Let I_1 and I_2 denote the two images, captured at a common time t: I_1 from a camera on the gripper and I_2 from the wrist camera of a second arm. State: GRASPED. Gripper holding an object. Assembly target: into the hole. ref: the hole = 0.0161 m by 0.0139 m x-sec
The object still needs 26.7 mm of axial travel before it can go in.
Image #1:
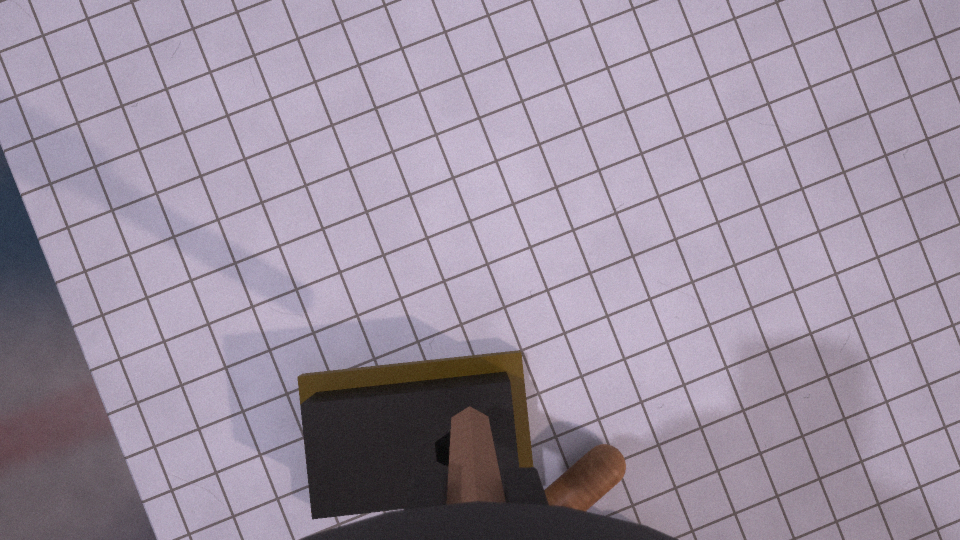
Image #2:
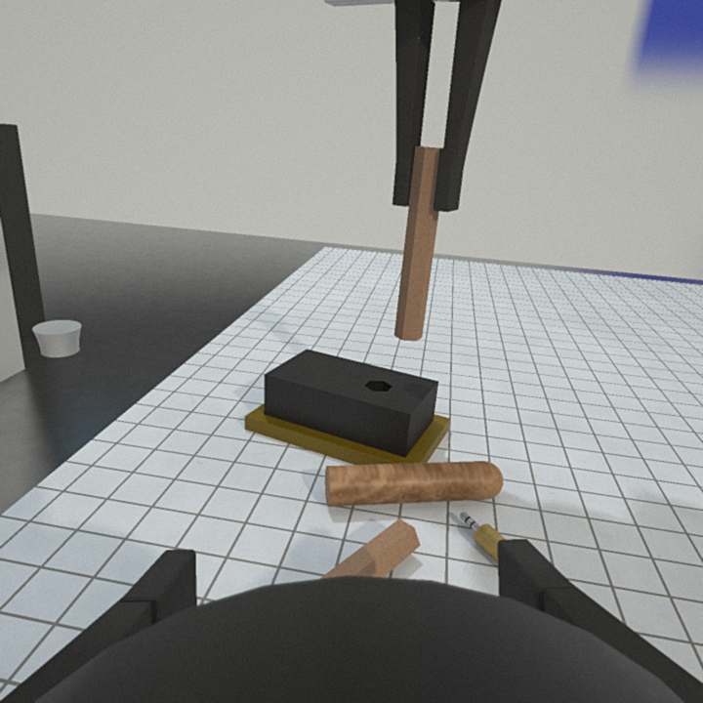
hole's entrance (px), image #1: (452, 450)
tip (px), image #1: (470, 427)
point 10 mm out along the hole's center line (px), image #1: (451, 457)
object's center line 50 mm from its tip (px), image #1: (473, 473)
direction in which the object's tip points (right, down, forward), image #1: [-0.04, 0.01, 1.00]
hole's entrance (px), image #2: (378, 385)
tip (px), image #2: (408, 336)
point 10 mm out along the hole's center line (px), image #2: (379, 369)
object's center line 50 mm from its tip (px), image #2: (419, 247)
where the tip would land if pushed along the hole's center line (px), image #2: (403, 379)
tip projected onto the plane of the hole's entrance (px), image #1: (469, 410)
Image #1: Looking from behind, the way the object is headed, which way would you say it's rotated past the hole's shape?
Clockwise.
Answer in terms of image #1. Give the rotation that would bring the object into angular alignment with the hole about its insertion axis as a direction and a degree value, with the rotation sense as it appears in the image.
anticlockwise 5 deg
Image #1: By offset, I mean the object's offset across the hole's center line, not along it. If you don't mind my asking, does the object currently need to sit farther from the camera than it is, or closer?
farther
